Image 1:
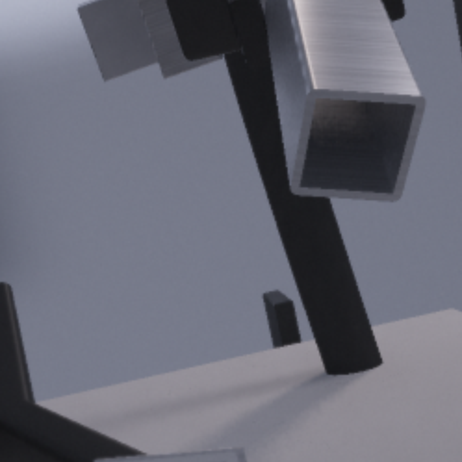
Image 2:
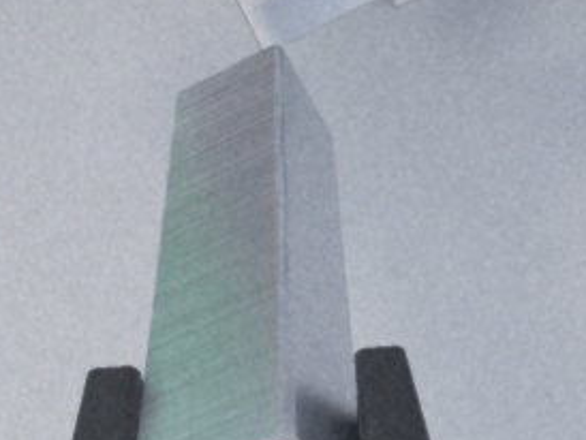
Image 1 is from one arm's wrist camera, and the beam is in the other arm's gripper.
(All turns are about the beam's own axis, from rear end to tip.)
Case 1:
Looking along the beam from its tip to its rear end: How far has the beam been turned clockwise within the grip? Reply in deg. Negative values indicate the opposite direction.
23.8
